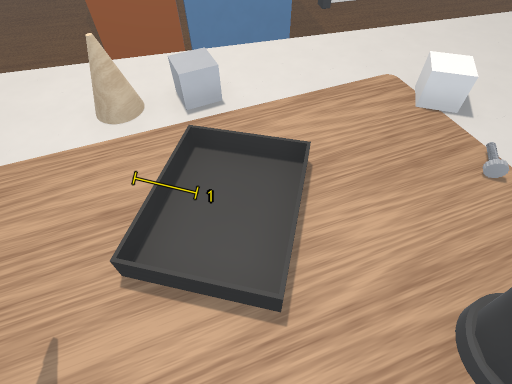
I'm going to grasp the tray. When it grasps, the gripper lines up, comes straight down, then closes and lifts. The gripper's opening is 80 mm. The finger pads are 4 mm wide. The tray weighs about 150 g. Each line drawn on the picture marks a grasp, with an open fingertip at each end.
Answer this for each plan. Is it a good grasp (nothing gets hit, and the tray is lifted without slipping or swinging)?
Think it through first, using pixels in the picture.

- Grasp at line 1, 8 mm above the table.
Open fingertips: (134, 178) and (196, 192)
Way in: clear.
The fingers overlap it by 24 mm from their tips.
Width at the pads: 3 mm
Once gripped, the pads press on it head-on.
Weight: about 150 g
Center of mass: (227, 205), 76 mm horizontally from the middle of where it's gripped
The pads can hold that.
Answer: Yes.
